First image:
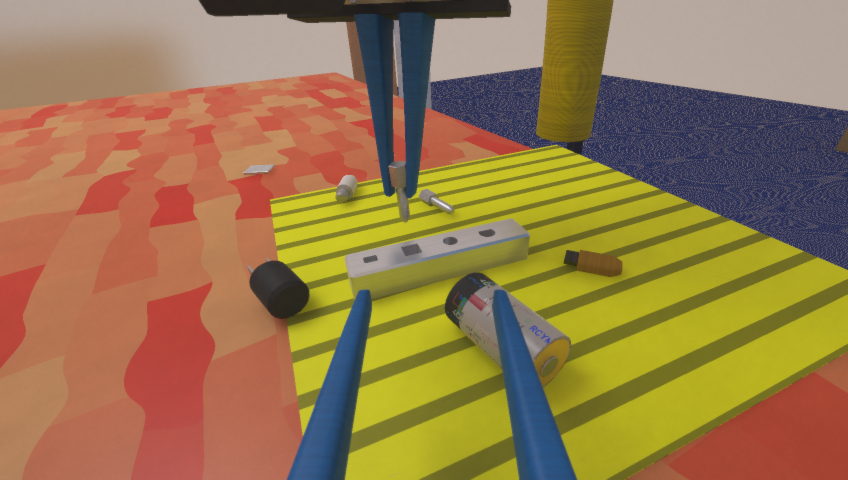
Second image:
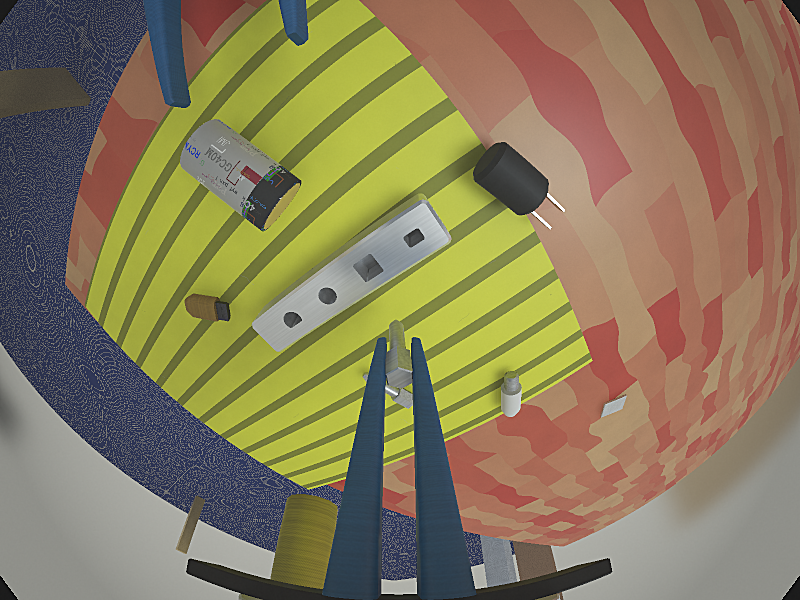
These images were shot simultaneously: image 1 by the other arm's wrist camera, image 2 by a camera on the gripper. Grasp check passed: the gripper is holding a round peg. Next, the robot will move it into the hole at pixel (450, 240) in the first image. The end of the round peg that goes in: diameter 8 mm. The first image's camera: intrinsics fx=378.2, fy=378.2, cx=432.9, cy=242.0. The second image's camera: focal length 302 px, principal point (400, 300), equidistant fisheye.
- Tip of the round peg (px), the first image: (405, 221)
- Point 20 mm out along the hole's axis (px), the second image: (319, 315)
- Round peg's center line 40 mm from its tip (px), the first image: (398, 170)
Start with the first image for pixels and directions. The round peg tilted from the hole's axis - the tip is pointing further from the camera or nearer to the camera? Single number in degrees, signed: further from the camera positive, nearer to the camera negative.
-0.8
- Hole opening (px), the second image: (327, 296)
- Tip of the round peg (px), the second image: (395, 322)
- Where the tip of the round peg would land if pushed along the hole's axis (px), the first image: (405, 225)
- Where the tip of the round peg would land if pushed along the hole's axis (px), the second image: (395, 318)
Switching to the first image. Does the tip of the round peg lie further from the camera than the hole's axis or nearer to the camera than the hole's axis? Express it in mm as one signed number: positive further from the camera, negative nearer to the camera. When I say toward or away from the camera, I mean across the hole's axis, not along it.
24.8
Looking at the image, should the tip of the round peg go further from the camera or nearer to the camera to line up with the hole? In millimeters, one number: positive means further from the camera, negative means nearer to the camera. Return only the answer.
-24.8
